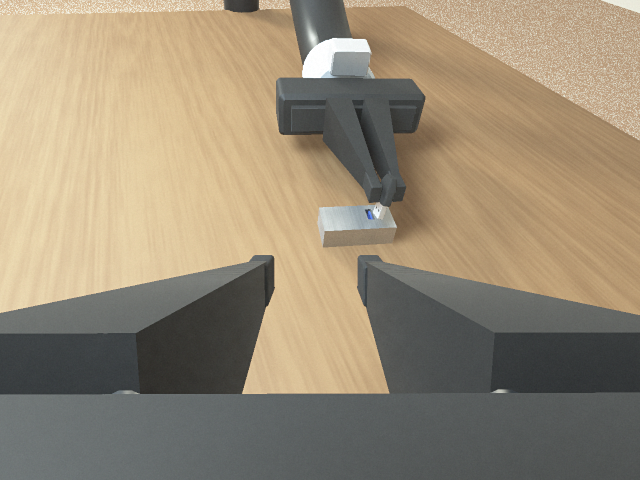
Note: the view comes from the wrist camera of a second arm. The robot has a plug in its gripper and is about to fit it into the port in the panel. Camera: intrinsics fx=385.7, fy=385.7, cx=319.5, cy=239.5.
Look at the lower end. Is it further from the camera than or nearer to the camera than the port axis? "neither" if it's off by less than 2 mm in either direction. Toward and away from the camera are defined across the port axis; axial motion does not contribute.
nearer
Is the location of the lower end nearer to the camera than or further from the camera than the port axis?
nearer
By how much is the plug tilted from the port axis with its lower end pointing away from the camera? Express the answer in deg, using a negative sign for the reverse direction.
-20
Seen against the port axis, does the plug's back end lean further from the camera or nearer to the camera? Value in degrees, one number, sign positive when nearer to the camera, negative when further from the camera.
-20
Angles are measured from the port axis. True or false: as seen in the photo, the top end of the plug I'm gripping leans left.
False
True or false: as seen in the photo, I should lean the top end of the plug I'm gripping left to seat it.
True
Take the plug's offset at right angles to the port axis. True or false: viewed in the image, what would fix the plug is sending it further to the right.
False
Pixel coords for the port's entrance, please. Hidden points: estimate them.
[369, 214]
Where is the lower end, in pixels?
[377, 216]
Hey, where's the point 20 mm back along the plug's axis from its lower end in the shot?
[386, 192]
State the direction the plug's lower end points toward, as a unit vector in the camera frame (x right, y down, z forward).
[-0.25, 0.87, 0.44]
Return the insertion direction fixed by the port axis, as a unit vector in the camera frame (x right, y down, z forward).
[-0.07, 0.71, 0.70]
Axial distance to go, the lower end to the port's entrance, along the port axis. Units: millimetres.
6.2 mm
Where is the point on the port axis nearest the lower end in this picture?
[370, 208]
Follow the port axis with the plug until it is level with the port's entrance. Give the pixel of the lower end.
[376, 221]
